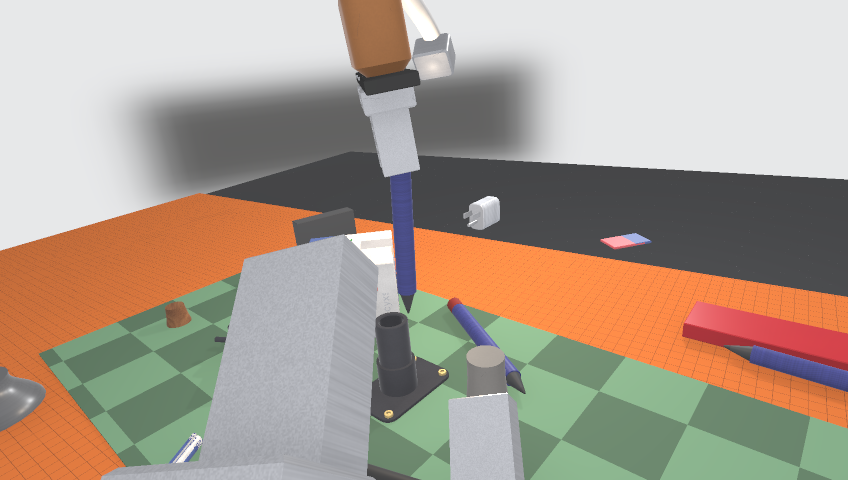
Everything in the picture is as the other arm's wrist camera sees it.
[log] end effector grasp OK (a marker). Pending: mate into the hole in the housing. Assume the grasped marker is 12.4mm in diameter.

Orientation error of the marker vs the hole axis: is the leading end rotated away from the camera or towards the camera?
away
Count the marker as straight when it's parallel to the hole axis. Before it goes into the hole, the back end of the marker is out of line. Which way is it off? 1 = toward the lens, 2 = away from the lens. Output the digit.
1
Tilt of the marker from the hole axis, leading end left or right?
left
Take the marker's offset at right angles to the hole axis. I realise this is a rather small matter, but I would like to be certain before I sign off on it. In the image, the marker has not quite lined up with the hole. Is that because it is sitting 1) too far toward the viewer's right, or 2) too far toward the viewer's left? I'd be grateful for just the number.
1
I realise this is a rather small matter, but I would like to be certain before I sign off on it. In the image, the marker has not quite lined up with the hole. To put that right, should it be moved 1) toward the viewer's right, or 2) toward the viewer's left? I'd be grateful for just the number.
2
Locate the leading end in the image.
(408, 312)
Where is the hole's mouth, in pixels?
(390, 320)
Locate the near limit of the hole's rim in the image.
(391, 326)
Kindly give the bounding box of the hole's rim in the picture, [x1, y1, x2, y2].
[379, 314, 402, 326]
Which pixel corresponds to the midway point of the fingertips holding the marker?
(398, 166)
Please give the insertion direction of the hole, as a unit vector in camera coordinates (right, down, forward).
[0.08, 0.93, 0.36]
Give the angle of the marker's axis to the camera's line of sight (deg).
57°
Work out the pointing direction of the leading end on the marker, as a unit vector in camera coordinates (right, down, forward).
[0.04, 0.91, 0.42]
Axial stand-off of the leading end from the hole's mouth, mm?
3.5 mm
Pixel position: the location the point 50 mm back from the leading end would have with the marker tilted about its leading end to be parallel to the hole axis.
(400, 242)
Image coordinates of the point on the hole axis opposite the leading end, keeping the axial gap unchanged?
(390, 315)
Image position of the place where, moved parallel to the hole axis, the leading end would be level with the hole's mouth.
(408, 317)
